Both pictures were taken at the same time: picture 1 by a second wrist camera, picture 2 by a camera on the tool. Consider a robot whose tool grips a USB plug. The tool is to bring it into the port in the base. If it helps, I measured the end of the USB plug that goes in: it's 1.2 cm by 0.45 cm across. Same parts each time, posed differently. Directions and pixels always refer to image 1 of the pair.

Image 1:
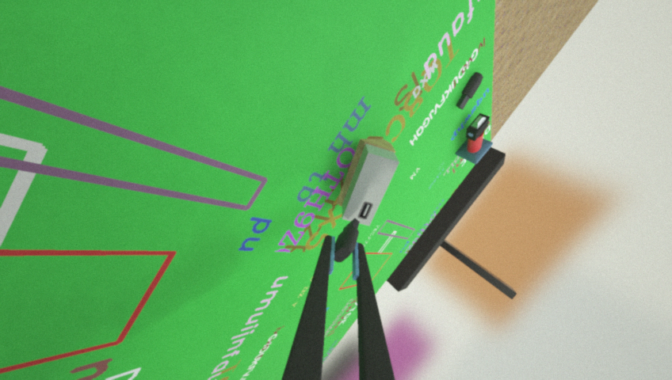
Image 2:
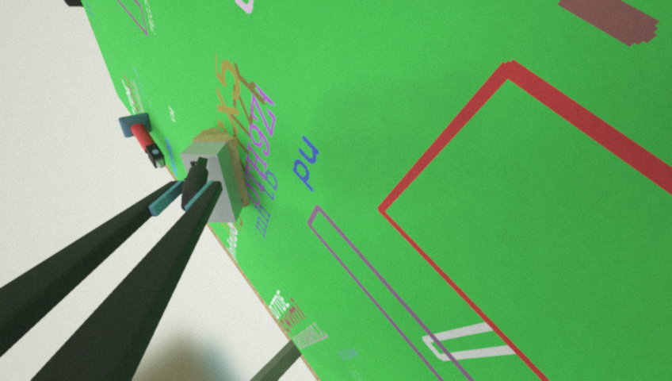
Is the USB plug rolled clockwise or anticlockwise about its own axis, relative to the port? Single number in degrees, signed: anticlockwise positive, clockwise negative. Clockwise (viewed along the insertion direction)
-22
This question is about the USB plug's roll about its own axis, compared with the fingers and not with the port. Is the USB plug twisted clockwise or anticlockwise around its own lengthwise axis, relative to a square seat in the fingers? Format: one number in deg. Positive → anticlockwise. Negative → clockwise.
-22
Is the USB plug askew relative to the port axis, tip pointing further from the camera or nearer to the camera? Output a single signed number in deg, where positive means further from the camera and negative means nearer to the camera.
6
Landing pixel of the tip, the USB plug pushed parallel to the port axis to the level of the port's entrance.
[351, 217]
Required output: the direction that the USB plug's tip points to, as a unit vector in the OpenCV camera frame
[0.23, -0.41, 0.88]

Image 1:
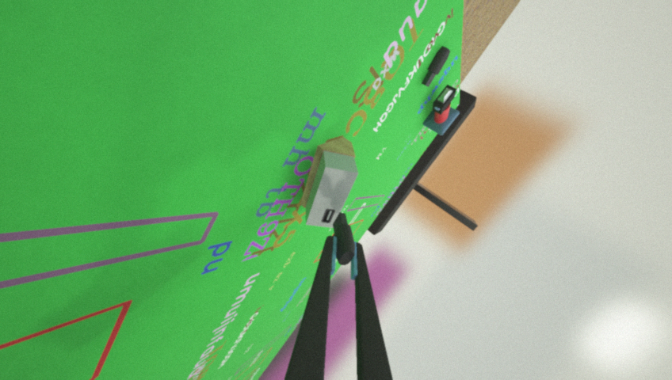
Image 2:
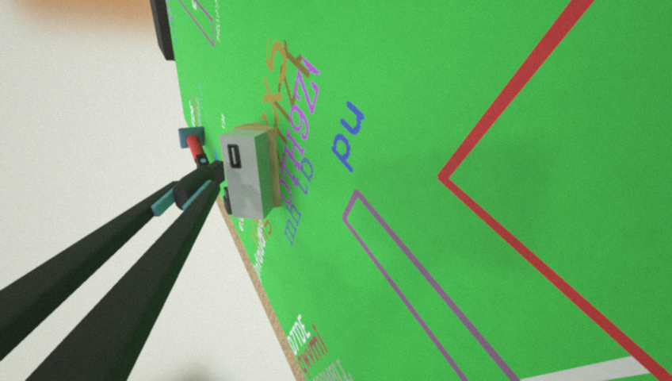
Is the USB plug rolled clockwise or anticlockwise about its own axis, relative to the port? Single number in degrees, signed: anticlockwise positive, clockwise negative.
-7
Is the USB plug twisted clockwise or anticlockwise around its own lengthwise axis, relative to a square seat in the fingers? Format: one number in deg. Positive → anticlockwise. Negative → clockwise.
-6
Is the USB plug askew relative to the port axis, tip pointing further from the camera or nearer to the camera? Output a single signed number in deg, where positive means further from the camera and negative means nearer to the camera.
4
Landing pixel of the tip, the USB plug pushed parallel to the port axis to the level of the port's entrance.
[337, 211]
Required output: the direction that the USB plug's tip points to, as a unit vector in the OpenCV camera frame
[-0.12, -0.61, 0.78]

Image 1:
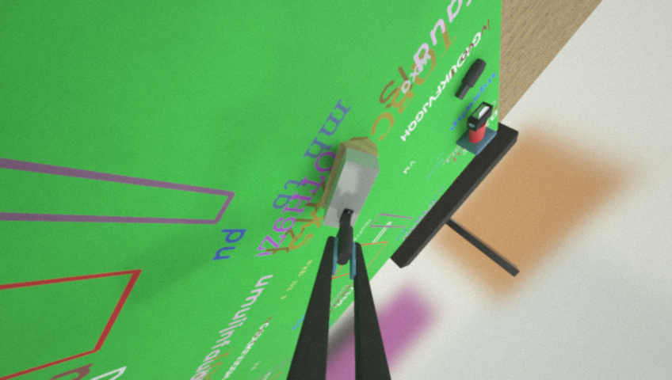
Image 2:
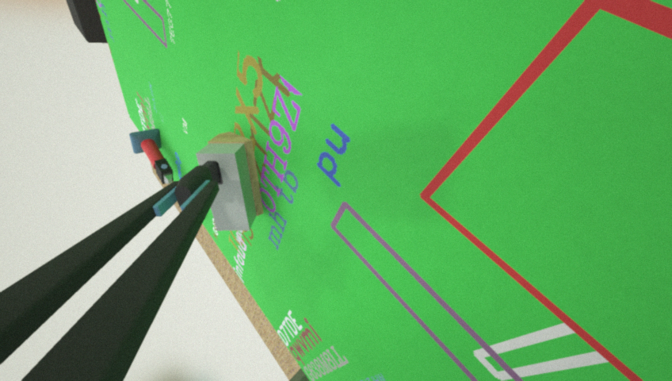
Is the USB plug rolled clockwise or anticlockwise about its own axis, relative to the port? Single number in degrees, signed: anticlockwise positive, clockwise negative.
0
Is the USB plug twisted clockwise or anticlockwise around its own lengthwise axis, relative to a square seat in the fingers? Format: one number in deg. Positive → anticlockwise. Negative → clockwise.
0
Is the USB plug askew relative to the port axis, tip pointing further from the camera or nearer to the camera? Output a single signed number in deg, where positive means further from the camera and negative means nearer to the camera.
-2
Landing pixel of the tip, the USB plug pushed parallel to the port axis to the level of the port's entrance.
[345, 218]
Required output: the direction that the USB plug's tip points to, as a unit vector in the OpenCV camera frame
[0.06, -0.60, 0.80]

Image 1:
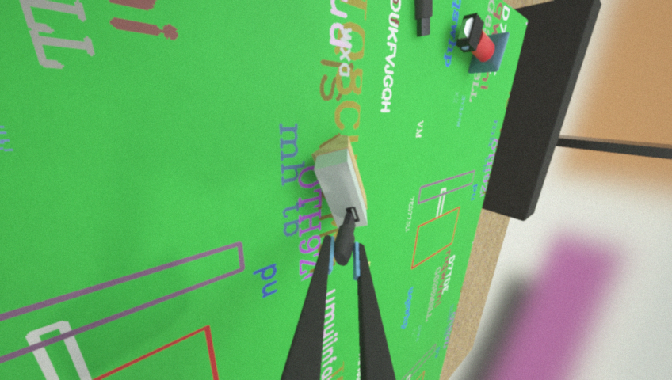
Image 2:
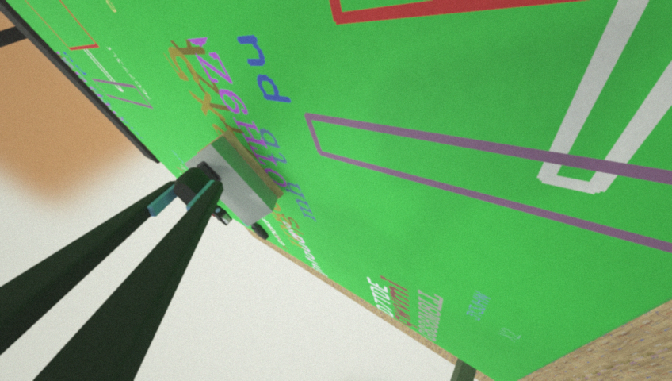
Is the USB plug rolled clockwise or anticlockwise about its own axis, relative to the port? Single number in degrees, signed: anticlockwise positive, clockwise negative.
-3
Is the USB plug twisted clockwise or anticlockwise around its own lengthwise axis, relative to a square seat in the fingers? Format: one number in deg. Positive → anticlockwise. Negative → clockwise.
32
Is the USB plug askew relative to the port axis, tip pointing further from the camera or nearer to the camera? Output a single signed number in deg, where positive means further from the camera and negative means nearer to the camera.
-3
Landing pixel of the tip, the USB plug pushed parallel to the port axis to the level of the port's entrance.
[350, 215]
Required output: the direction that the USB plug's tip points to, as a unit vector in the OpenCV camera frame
[0.23, -0.62, 0.75]

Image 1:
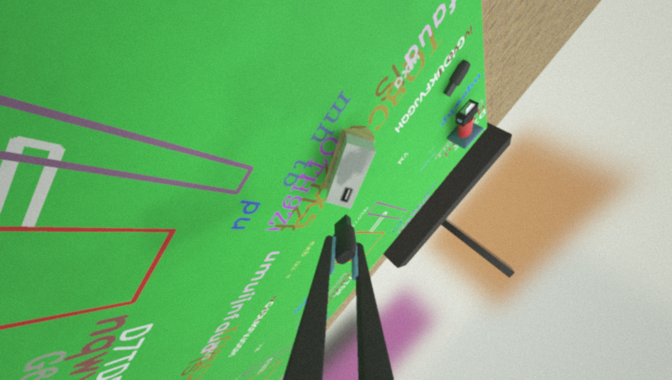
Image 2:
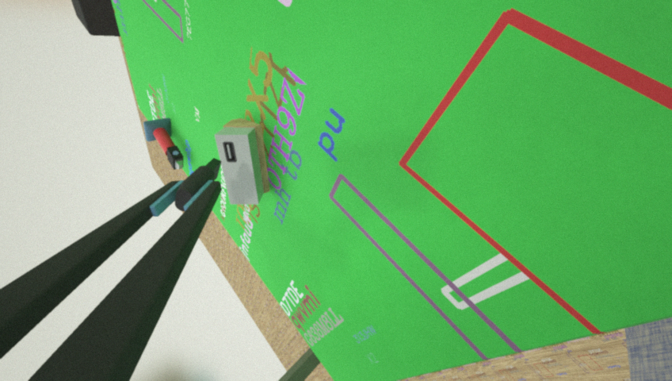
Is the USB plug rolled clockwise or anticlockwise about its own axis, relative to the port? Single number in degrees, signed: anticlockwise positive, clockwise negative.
-25
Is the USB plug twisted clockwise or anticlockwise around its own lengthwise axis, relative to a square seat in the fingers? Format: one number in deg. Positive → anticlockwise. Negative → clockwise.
-25
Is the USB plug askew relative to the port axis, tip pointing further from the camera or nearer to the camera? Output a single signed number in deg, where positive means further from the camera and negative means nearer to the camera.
1
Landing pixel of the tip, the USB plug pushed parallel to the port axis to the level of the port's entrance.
[342, 195]
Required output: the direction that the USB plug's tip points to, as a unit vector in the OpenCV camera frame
[-0.04, -0.54, 0.84]
